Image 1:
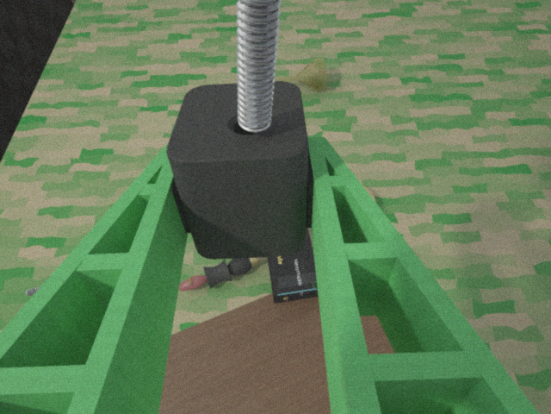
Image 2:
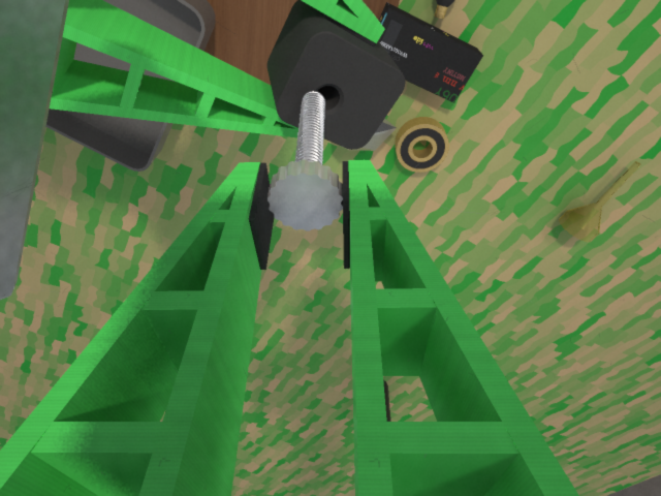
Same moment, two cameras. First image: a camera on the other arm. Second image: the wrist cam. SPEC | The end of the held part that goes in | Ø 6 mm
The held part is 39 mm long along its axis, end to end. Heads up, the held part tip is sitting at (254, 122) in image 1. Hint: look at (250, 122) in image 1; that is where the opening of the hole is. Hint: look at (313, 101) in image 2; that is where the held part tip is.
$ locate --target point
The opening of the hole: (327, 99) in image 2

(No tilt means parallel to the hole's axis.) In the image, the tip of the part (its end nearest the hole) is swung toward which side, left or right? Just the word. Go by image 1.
left
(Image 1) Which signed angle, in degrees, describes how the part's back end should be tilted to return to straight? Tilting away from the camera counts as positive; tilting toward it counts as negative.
+10°
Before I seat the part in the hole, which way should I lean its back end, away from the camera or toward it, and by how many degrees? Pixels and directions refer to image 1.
Away from the camera, by 10 degrees.
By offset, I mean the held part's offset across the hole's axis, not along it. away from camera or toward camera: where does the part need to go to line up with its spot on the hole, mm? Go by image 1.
away from camera, 4 mm
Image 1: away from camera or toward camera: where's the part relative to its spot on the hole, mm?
toward camera, 4 mm
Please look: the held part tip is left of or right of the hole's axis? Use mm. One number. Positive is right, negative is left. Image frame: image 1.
1
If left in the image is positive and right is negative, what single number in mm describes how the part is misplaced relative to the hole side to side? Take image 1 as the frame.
-1 mm
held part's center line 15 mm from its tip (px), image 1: (257, 40)
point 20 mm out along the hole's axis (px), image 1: (238, 6)
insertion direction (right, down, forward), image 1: [0.04, 0.72, 0.69]
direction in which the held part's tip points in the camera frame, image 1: [-0.08, 0.59, 0.80]
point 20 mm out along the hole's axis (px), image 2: (344, 141)
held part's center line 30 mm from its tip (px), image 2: (307, 173)
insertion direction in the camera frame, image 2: [-0.19, -0.70, 0.68]
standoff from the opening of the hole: 2 mm
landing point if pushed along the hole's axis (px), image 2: (311, 97)
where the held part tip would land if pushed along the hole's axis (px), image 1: (255, 134)
